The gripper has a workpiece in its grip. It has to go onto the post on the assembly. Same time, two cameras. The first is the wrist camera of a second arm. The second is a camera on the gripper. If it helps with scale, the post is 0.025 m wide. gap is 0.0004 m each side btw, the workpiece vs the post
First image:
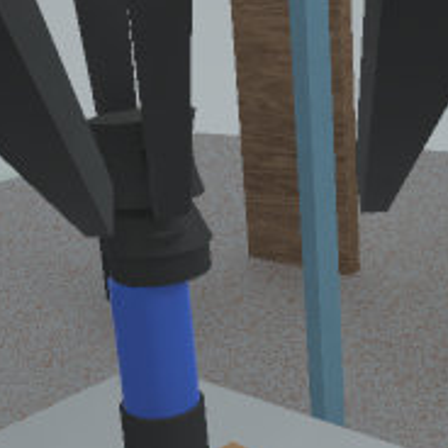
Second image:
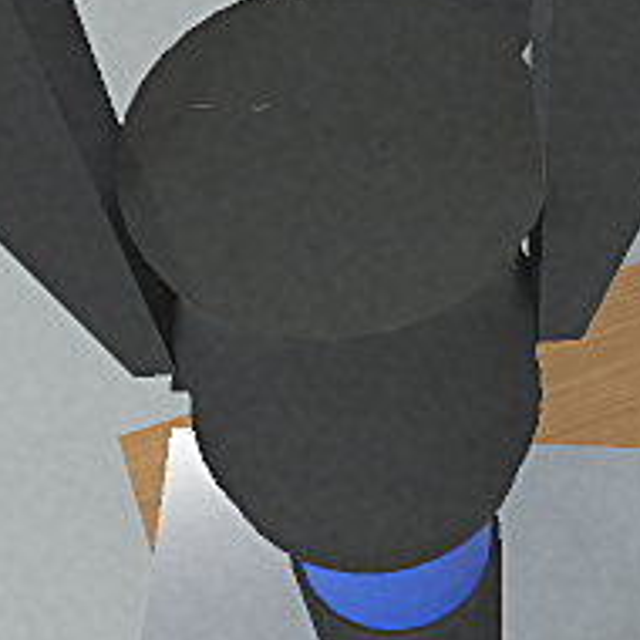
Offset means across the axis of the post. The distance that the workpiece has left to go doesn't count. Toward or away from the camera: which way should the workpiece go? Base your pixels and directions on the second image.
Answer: Away from the camera
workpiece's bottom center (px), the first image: [161, 271]
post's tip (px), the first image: [147, 276]
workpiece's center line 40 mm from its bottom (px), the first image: [144, 144]
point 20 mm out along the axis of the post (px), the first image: [141, 214]
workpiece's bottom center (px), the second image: [369, 431]
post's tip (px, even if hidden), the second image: [366, 393]
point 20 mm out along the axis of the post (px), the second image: [349, 300]
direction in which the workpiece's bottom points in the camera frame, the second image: [0.08, 0.43, 0.90]
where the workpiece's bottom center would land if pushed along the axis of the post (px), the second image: [370, 433]
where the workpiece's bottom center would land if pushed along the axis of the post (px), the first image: [161, 272]
